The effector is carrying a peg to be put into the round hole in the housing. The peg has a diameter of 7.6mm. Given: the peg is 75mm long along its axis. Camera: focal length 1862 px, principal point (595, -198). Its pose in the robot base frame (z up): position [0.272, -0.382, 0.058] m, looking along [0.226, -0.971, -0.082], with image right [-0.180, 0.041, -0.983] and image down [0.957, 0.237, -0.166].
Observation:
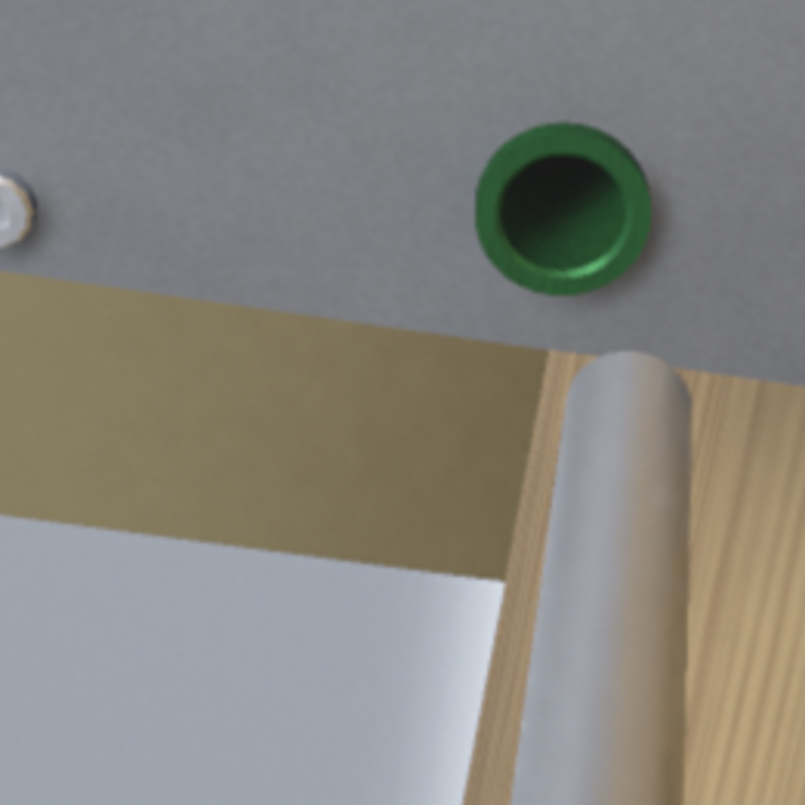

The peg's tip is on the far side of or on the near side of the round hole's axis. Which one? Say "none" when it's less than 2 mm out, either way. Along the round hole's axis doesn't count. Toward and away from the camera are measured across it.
Near side
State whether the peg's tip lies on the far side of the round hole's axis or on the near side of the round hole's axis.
Near side
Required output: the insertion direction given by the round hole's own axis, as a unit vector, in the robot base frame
[0.00, -1.00, 0.00]
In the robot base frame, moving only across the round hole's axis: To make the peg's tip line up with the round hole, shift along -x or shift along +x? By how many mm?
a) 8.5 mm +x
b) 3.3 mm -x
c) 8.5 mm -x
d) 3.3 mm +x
d
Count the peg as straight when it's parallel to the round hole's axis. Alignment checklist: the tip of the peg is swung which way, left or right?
right
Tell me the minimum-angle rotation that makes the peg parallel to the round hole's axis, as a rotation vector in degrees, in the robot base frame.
[-6, 0, 3]
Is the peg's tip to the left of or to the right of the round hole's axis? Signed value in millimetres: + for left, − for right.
-3.5
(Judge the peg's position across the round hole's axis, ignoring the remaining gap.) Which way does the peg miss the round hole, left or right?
right
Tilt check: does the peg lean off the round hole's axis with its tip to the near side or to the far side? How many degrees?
Near side, 1°
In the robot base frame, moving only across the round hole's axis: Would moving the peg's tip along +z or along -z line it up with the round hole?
+z
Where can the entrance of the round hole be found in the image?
(563, 215)
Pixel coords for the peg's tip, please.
(629, 401)
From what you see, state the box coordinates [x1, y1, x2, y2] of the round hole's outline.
[499, 157, 626, 273]
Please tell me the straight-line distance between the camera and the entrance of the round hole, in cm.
14.5 cm
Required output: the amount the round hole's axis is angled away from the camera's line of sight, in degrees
26°
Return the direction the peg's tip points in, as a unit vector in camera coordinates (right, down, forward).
[0.06, -0.26, 0.96]
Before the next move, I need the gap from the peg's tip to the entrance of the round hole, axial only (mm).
30.2 mm
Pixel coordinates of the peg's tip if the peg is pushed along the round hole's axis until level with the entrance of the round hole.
(606, 181)
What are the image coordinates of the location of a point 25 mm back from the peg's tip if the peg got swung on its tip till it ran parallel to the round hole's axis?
(661, 694)
